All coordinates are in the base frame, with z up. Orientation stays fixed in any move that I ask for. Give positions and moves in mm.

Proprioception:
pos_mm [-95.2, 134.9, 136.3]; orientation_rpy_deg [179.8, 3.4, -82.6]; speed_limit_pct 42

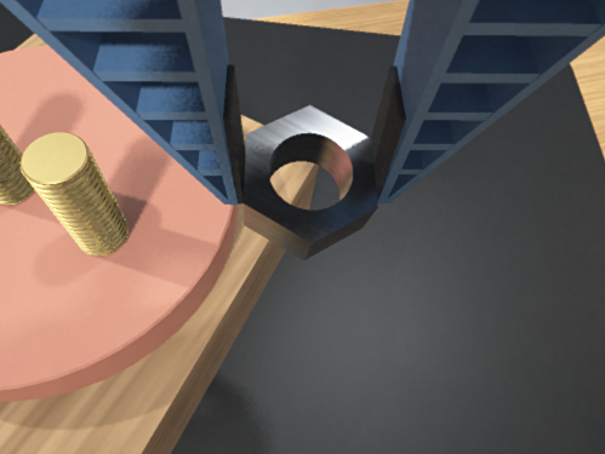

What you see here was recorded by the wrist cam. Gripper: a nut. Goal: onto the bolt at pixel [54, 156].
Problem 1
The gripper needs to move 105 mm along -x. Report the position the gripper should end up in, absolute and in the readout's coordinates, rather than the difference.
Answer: [-200.2, 134.9, 136.3]
